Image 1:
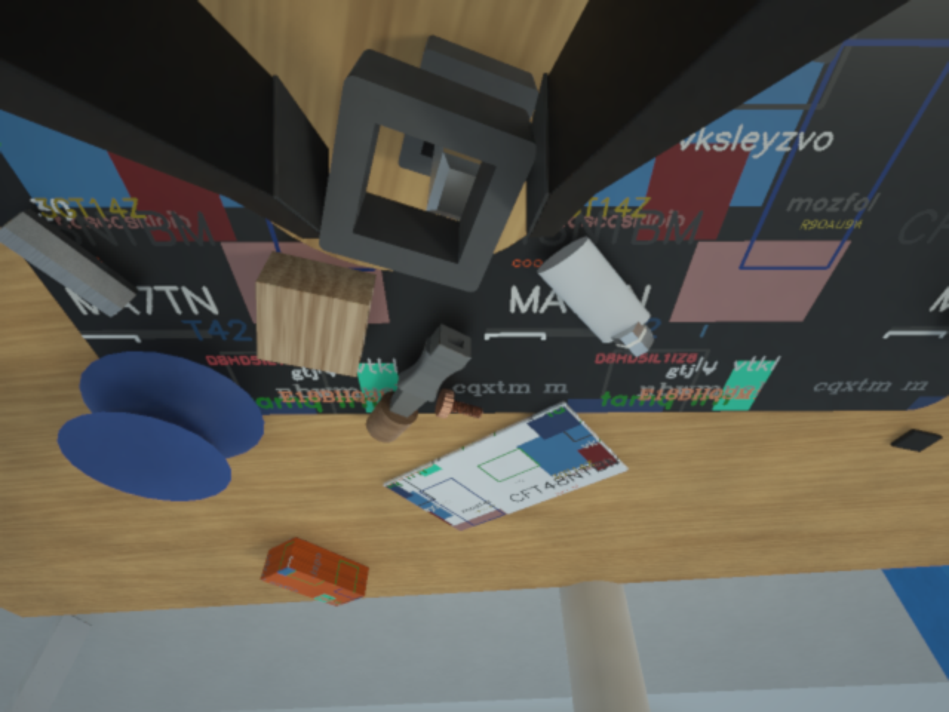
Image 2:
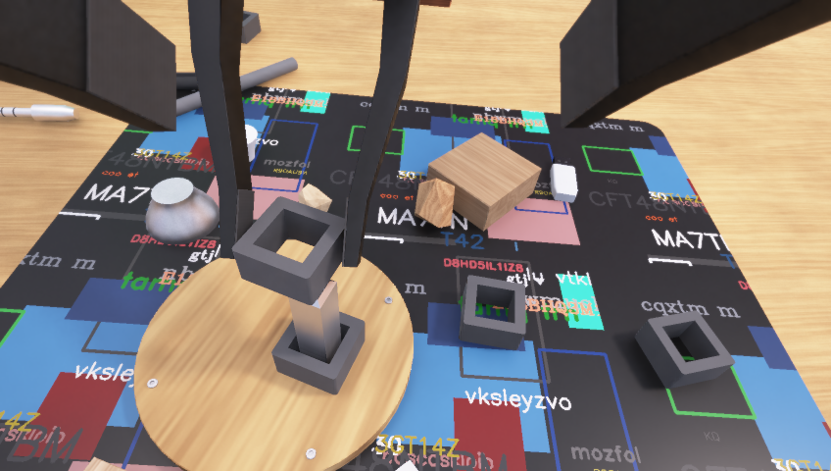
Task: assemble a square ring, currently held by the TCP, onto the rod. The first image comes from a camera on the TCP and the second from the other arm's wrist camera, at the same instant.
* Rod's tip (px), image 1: (464, 196)
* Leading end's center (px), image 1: (427, 162)
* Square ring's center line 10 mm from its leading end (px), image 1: (423, 184)
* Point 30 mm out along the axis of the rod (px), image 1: (463, 278)
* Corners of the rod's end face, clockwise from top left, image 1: (449, 168), (493, 182), (478, 222), (436, 209)
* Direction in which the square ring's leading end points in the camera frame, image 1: [-0.01, -0.69, 0.73]
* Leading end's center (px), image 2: (297, 262)
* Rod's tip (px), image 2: (312, 286)
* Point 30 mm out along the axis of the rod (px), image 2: (305, 233)
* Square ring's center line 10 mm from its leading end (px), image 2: (294, 246)
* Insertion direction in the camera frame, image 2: [-0.08, 0.67, 0.74]
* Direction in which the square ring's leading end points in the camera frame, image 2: [-0.08, 0.67, 0.74]
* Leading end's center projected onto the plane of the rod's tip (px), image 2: (298, 267)
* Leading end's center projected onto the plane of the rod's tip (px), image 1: (427, 156)
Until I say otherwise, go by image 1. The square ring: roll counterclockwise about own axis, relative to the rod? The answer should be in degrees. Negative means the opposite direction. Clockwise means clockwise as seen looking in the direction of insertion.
-1
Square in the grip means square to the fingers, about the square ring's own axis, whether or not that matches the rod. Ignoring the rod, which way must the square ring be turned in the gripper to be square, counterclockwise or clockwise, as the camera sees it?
It must be turned counterclockwise in the gripper.
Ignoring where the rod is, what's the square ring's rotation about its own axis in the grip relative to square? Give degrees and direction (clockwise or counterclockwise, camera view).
20° clockwise
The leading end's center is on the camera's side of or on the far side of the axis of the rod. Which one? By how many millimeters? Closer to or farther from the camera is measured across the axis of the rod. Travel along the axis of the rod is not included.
7.7 mm to the camera's side
